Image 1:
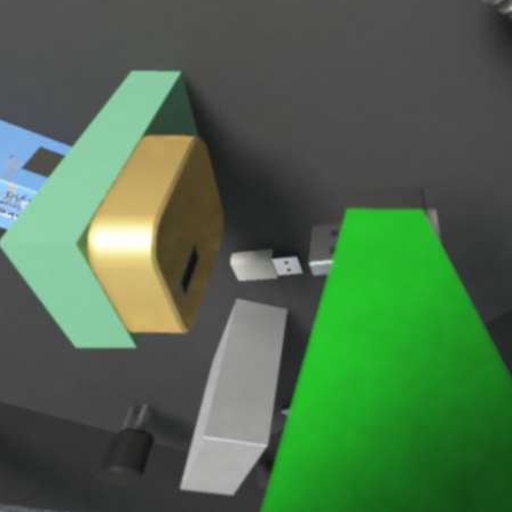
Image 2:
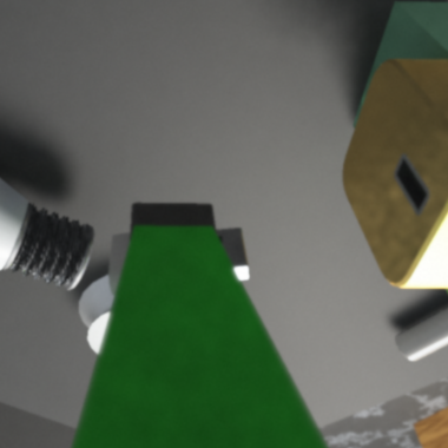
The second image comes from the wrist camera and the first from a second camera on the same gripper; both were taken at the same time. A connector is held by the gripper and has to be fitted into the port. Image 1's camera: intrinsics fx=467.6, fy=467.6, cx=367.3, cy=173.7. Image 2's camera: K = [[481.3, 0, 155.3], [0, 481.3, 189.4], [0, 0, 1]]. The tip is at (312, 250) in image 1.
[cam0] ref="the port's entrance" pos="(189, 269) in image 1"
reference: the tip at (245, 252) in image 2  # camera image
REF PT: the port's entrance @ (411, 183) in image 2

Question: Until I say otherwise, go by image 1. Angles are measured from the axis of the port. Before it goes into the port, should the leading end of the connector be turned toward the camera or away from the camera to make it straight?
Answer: toward
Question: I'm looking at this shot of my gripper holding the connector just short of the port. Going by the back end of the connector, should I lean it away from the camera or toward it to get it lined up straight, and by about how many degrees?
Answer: Away from the camera, 7°
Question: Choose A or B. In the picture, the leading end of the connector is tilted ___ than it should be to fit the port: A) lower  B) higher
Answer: A
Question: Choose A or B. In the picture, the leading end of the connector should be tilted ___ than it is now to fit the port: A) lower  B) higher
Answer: B
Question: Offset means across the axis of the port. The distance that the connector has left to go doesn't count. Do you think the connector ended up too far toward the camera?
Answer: Yes
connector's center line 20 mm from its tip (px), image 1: (395, 241)
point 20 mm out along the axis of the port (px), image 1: (263, 270)
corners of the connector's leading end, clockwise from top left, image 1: (312, 225), (316, 237), (312, 276), (308, 264)
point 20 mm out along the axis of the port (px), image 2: (319, 182)
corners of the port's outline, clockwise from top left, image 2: (403, 157), (427, 194), (418, 211), (396, 174)
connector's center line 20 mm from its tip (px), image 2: (158, 259)
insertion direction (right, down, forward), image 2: [1.00, 0.01, 0.02]
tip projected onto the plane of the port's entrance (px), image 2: (396, 253)
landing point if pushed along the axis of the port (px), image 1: (167, 248)
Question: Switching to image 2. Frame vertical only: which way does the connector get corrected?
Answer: Toward the top
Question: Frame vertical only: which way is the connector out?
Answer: Toward the bottom
